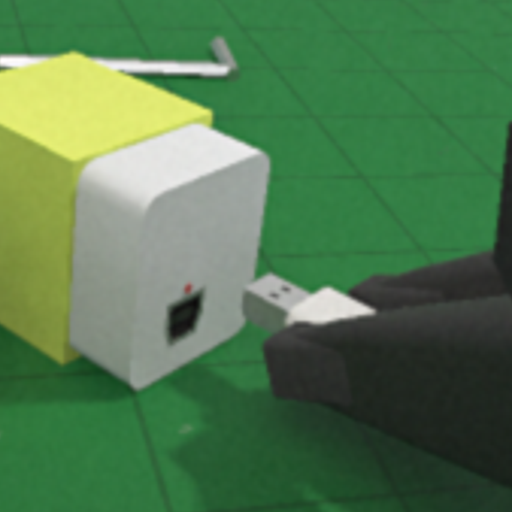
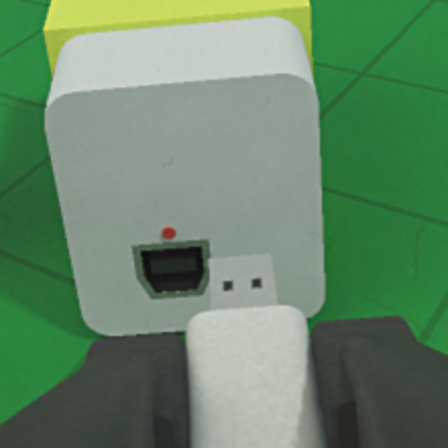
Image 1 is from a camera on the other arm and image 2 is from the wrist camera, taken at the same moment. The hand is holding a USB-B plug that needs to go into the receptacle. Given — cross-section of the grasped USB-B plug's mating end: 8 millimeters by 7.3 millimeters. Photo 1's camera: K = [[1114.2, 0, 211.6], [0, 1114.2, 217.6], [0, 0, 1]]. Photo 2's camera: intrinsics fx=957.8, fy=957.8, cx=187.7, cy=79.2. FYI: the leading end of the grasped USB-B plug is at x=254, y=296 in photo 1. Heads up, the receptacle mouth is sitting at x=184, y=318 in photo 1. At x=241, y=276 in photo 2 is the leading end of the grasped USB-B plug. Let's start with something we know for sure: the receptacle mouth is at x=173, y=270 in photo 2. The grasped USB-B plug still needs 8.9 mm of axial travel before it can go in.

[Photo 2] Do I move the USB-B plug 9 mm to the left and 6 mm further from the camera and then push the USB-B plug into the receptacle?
Yes. It's already straight, so go ahead.
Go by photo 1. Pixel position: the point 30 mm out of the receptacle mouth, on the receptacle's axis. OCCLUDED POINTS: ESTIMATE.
x=309, y=390
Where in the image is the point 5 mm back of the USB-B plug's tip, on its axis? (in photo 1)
x=274, y=307
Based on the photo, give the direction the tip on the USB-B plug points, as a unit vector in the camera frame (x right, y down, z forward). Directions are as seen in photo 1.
[-0.75, -0.38, 0.54]
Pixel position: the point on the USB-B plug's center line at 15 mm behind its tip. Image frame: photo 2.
x=249, y=362
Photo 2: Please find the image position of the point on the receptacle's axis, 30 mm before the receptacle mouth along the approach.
x=173, y=443
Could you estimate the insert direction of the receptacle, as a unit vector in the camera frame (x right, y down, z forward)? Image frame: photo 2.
[-0.01, -0.48, 0.87]
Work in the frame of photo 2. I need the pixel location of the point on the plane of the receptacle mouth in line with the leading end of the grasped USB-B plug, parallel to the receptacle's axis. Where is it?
x=237, y=234
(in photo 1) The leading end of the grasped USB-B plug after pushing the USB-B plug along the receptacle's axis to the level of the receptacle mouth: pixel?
x=219, y=277
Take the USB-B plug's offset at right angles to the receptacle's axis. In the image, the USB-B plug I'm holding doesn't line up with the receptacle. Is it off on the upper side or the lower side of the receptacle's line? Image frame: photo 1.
upper
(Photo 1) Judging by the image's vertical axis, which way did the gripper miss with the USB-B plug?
Up
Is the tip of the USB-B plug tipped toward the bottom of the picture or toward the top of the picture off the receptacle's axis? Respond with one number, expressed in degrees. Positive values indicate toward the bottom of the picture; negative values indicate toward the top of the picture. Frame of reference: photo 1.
0
